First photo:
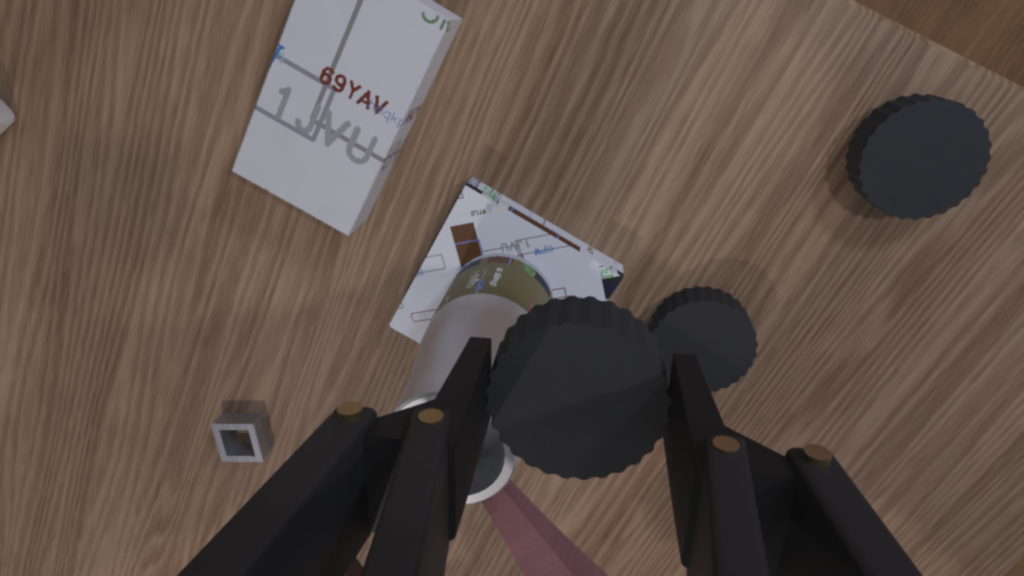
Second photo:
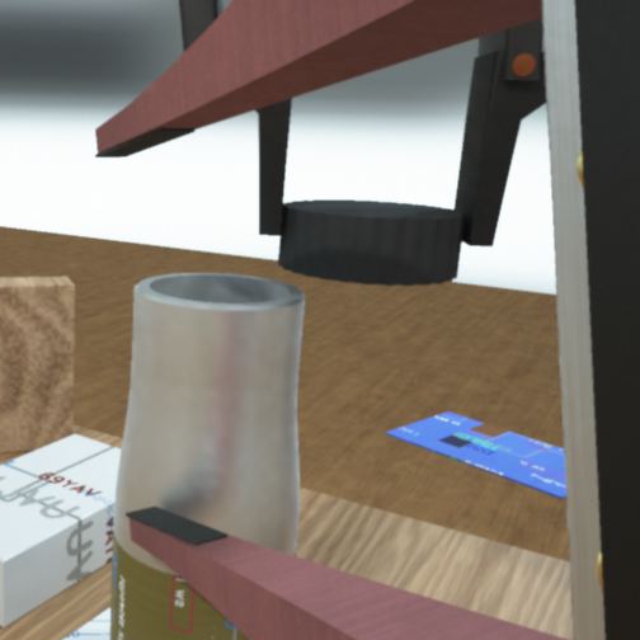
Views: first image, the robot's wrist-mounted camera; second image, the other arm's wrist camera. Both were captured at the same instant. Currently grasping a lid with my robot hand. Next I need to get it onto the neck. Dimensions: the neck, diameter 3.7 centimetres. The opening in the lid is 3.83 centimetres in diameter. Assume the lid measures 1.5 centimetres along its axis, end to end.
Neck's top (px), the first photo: (449, 451)
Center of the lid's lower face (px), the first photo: (579, 372)
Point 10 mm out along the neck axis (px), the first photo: (441, 475)
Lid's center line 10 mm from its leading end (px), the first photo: (577, 394)
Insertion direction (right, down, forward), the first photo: [0.13, -0.39, 0.91]
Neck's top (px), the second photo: (218, 288)
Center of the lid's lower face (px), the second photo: (365, 268)
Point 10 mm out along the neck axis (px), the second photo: (221, 242)
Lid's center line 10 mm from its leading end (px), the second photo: (369, 227)
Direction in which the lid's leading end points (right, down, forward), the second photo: [-0.02, 0.96, 0.27]
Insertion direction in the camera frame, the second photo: [-0.02, 0.96, 0.27]
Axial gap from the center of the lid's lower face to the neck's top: 1.3 mm
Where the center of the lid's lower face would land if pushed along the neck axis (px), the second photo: (364, 273)
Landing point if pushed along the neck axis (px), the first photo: (579, 370)
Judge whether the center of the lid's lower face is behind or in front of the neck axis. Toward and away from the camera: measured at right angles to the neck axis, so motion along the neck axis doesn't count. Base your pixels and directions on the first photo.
In front
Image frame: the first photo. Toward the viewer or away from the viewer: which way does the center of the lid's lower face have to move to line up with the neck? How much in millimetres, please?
Away, 33.7 mm
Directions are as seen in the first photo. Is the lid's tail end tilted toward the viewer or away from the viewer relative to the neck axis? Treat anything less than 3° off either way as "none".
none
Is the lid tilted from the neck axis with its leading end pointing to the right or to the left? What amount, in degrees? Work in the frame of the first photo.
0.0°
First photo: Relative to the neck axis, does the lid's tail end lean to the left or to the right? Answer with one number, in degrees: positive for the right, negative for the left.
0.0
